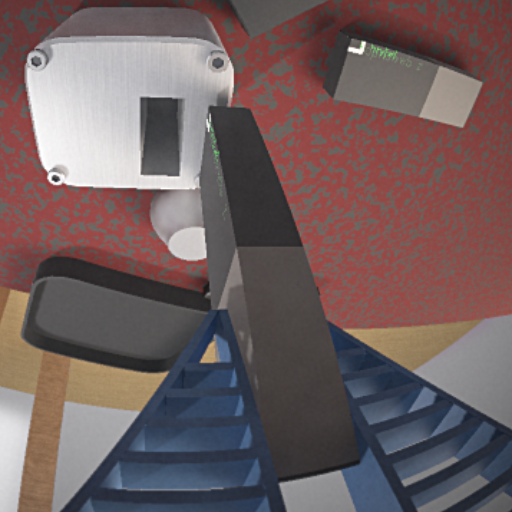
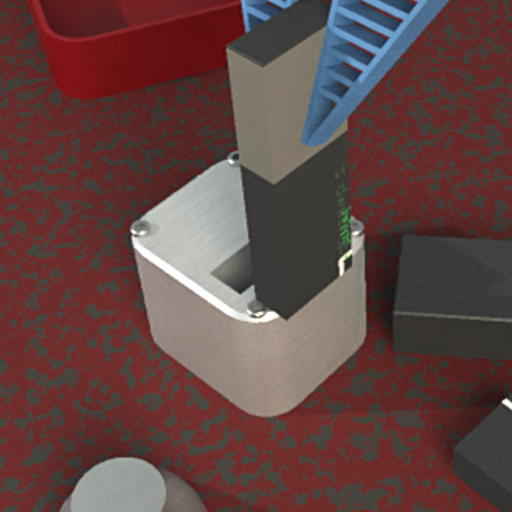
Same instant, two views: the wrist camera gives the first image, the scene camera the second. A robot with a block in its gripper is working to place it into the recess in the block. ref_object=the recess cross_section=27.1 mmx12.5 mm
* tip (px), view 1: (223, 146)
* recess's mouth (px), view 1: (161, 139)
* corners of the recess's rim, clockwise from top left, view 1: (139, 96), (185, 98), (180, 176), (140, 175)
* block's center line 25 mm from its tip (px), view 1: (236, 204)
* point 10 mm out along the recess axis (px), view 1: (160, 159)
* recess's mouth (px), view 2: (258, 256)
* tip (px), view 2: (304, 282)
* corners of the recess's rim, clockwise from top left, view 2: (209, 273), (276, 220), (307, 240), (240, 294)
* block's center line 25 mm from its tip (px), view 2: (299, 217)
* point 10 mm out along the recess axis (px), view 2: (256, 231)
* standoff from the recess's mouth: 2 mm
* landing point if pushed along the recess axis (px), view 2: (305, 287)
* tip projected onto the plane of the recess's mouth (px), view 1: (222, 142)
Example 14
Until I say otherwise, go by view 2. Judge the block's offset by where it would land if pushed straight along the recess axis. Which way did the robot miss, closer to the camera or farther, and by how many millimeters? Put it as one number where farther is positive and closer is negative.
-14 mm
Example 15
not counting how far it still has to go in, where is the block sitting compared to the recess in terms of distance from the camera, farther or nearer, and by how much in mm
nearer, 14 mm
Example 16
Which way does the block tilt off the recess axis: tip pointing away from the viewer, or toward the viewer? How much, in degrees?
0.0°
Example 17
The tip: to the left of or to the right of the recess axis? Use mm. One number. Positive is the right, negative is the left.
12
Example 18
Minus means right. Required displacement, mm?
12 mm
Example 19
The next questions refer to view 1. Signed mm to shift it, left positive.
18 mm
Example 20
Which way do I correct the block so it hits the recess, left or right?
left
